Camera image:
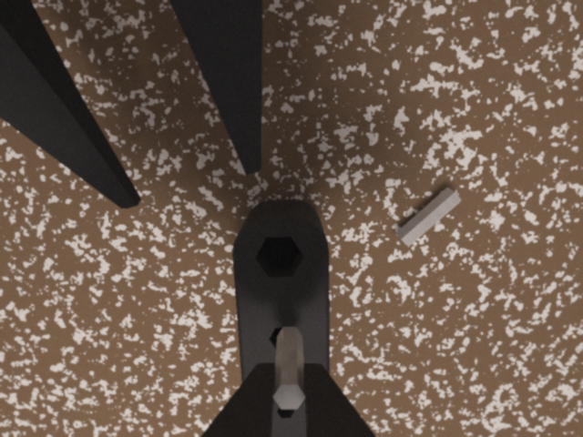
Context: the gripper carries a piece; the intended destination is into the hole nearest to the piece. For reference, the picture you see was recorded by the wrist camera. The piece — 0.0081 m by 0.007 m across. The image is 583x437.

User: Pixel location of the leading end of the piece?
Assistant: [289, 336]
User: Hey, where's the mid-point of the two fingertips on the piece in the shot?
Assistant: [289, 368]
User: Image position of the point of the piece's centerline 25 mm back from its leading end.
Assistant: [289, 392]
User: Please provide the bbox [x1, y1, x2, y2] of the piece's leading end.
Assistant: [277, 326, 301, 346]
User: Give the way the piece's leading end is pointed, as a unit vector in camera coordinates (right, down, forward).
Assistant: [0.00, -0.24, 0.97]
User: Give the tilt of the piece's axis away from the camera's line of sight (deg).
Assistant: 31.9 degrees
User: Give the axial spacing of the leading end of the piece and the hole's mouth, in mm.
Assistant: 6 mm
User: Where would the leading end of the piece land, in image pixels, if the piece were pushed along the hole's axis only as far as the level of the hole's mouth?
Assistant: [289, 326]
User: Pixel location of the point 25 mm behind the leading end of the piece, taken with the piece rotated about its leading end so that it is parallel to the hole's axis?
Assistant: [289, 392]
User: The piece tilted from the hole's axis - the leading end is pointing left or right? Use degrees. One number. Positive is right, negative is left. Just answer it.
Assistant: 0.0
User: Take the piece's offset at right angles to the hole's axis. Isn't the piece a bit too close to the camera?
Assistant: Yes
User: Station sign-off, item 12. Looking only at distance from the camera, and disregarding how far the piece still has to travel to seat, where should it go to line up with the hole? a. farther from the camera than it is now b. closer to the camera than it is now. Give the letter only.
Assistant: a
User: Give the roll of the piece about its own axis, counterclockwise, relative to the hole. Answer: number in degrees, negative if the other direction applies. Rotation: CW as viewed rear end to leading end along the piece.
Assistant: -2.2
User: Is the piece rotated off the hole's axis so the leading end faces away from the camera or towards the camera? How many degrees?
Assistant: 0.0 degrees
